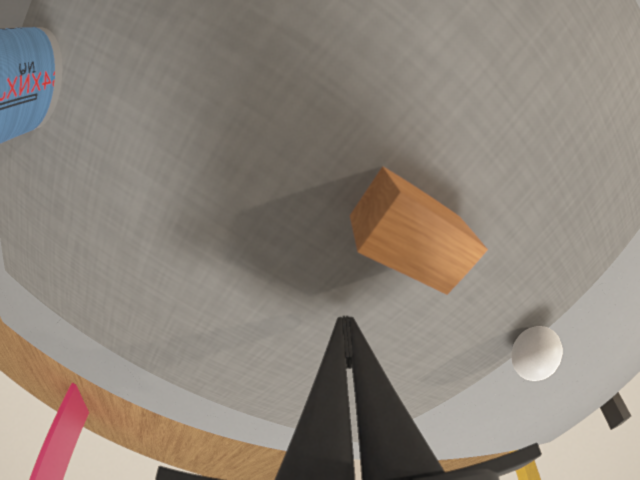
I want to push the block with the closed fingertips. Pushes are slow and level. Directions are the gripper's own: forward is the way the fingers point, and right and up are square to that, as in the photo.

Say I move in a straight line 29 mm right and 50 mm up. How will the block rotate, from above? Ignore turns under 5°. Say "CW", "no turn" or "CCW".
CCW

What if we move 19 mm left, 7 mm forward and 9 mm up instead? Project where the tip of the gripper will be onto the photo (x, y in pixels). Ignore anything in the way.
(304, 298)

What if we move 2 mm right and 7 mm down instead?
(348, 331)

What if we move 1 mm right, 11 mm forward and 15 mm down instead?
(344, 326)

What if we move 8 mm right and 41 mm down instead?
(354, 368)
